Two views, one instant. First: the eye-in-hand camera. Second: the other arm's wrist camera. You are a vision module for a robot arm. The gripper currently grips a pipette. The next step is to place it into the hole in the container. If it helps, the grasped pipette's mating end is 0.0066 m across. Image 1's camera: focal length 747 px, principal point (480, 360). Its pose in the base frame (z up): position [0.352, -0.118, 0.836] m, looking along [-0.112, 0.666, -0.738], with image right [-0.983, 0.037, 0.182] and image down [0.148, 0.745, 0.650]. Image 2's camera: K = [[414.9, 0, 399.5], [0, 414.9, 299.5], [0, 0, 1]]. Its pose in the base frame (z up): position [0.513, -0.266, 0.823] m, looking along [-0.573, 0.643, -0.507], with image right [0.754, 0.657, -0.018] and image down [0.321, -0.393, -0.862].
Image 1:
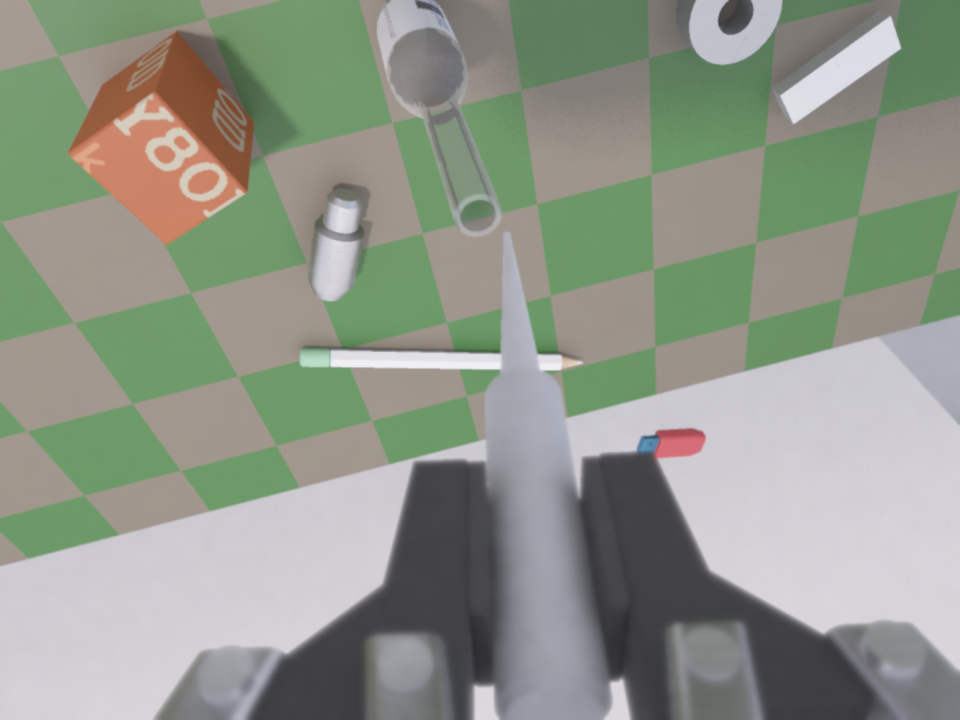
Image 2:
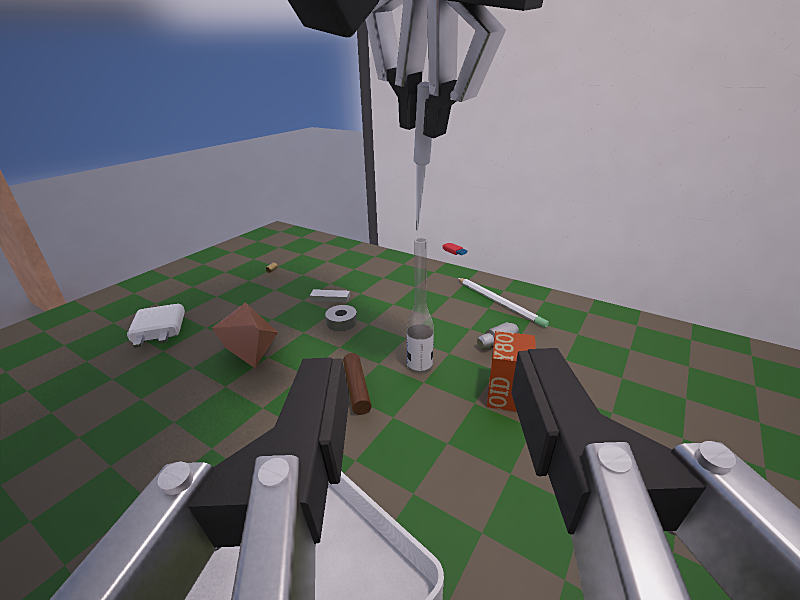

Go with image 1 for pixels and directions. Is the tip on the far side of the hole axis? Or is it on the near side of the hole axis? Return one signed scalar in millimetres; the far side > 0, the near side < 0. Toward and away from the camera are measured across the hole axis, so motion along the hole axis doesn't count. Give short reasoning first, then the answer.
Image 1: tip at (506, 234), hole at (478, 215)
Image 2: tip at (417, 230), hole at (420, 240)
Let g be the gap along the axis, d the offset away from image 1's camera, and s the offset to the right in image 1
s ≈ 4.2 mm
In image 1 it looks 5.4 mm out along the axis: 0.53 g + 0.85 d - 0.02 s = 5.4
In image 2 it looks 7.5 mm out along the axis: 0.93 g + 0.35 d + 0.14 s = 7.5
Solving: g = 6.5 mm, d = 2.4 mm
Answer: +2.4
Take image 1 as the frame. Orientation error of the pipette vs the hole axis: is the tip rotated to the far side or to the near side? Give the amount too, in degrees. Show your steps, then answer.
If it were straight, the pipette would be seen about 34° from end-on
It's seen about 26° from end-on
Its back end leans 34 - 26 = 8° to the near side, so its tip points to the far side
Answer: Far side, 8°
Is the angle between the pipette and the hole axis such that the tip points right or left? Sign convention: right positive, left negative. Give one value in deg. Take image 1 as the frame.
+7
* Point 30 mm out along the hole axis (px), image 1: (508, 301)
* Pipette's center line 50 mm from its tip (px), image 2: (421, 166)
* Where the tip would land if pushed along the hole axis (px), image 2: (417, 238)
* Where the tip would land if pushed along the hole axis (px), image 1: (500, 217)
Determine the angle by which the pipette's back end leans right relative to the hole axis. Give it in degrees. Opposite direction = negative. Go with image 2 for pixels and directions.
+3
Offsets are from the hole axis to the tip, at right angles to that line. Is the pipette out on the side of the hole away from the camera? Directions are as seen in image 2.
Yes
